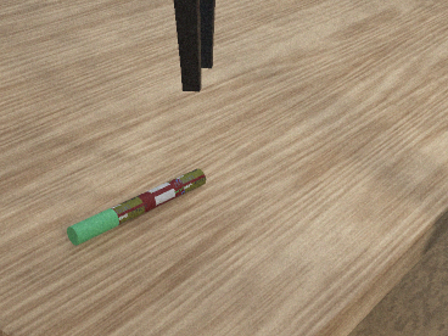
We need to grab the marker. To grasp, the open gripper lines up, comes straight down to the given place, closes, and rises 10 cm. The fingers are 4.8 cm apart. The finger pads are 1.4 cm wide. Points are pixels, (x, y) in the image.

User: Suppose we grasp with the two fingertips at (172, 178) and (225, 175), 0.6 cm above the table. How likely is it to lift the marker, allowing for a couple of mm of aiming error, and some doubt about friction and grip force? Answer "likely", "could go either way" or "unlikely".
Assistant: unlikely
